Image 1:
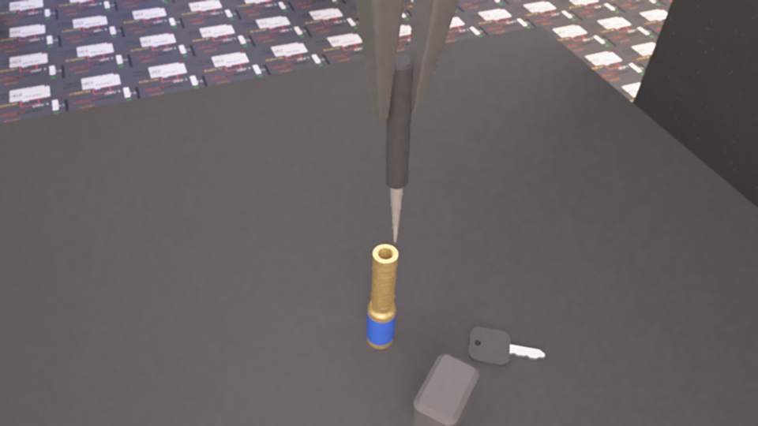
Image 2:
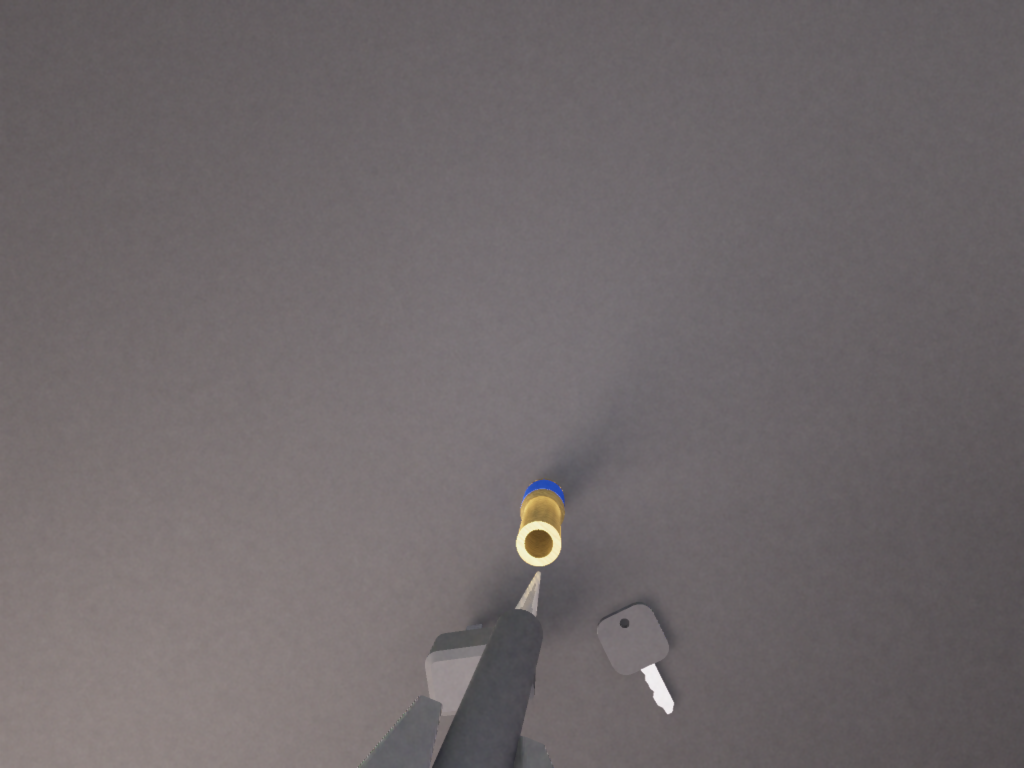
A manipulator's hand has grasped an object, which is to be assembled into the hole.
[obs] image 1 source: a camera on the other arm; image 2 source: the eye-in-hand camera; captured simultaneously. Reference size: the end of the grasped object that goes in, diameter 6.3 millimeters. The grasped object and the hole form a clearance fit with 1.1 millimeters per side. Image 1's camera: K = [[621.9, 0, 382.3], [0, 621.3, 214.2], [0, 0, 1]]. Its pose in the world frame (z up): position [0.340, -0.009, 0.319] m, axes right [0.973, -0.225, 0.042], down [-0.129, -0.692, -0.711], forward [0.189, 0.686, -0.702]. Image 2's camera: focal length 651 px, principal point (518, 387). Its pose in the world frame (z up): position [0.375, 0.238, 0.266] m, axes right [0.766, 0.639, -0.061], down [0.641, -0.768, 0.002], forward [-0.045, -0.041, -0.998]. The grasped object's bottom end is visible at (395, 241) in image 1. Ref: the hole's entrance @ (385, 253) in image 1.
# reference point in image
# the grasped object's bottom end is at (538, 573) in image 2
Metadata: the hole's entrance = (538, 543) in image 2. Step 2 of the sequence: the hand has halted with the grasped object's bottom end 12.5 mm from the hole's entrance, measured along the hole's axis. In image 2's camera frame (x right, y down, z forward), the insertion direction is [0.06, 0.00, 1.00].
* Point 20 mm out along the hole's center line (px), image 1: (387, 227)
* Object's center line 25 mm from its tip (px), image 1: (396, 208)
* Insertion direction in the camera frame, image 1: [-0.04, 0.71, 0.70]
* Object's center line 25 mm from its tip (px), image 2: (528, 604)
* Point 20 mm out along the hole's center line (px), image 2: (536, 562)
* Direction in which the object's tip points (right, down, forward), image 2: [0.13, 0.00, 0.99]
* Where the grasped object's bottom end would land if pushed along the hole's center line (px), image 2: (539, 561)
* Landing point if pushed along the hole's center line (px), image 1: (393, 258)

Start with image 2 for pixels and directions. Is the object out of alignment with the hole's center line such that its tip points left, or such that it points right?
Right

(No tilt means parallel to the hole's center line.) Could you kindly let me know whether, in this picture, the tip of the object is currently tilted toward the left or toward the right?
The tip is tilted toward the right.

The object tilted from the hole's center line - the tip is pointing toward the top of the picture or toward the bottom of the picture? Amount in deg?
0.1° up

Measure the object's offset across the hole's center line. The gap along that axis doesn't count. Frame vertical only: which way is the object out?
Toward the bottom

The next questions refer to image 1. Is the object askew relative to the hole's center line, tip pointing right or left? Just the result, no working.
Right
